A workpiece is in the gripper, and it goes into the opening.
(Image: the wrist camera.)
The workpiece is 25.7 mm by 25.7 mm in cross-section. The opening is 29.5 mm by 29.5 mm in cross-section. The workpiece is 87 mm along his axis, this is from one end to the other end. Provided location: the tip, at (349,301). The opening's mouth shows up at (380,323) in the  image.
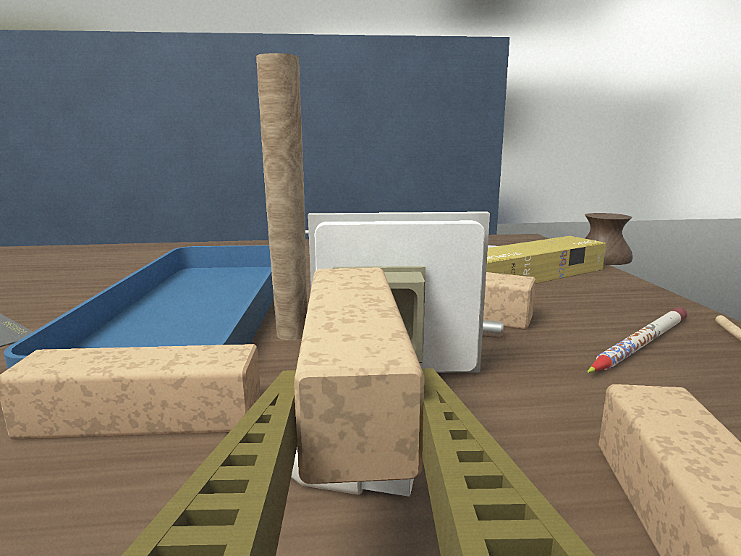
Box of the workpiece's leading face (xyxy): [316, 269, 381, 332]
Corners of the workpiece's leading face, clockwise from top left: (316,270), (381,269), (381,330), (318,332)
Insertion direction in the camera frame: [-0.02, -0.27, 0.96]
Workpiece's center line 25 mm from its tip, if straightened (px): (347,325)
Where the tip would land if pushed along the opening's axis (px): (350,292)

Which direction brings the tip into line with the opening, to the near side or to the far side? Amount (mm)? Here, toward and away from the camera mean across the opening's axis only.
Far side, 14 mm

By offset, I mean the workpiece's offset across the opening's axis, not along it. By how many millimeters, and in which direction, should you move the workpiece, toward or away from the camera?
14 mm away from the camera

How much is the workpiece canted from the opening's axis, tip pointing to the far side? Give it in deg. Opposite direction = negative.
1

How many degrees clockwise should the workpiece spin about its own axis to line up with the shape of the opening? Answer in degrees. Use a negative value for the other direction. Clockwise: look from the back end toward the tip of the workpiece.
0
